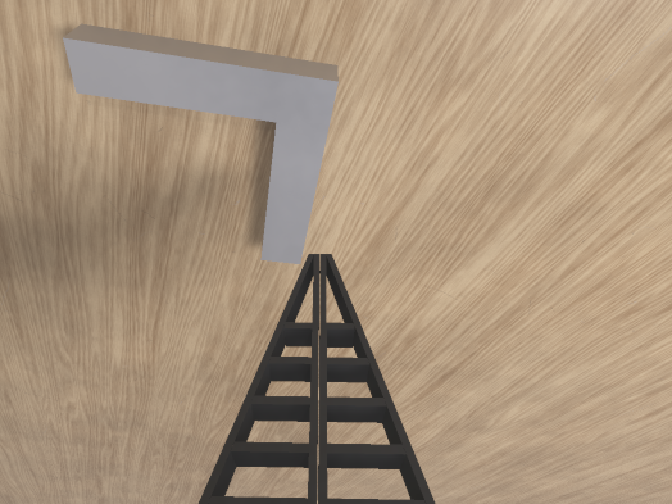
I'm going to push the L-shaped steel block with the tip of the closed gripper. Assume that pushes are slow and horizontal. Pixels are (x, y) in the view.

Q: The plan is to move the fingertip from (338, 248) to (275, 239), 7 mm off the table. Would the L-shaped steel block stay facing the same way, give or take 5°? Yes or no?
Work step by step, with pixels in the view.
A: In the view, it goes mostly left.
The center of mass is at (251, 138).
The push's line passes below the center of mass.
Pushing left, below the center of mass, turns it clockwise.
Answer: No
